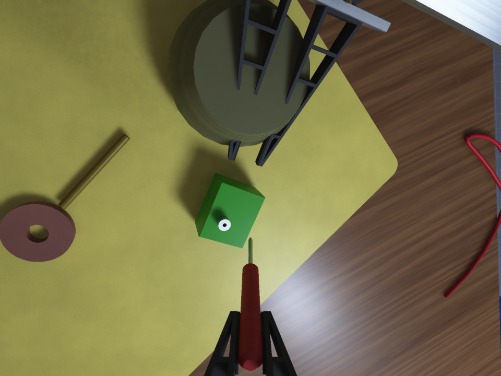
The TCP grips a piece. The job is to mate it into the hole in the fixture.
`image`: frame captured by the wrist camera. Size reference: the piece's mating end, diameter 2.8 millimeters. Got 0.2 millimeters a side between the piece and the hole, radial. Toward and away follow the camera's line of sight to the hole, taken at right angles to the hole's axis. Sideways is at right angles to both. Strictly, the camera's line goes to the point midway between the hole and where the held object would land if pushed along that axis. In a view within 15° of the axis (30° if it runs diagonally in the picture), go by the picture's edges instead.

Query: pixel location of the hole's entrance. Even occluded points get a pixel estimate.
[224, 225]
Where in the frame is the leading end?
[250, 237]
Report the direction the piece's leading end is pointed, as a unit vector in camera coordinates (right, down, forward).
[0.00, -0.30, 0.95]
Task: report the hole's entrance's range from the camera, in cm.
23.2 cm
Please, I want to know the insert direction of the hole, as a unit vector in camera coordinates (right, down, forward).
[-0.29, -0.29, 0.91]
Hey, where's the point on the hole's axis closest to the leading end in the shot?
[232, 241]
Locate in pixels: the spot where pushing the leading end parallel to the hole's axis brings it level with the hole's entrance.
[240, 221]
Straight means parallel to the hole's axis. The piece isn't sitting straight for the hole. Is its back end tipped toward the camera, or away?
Toward
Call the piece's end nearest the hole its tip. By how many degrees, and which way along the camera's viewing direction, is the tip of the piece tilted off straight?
7.4° away from the camera
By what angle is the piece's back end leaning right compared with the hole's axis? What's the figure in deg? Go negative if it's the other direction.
-14.9
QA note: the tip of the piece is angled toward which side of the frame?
Right
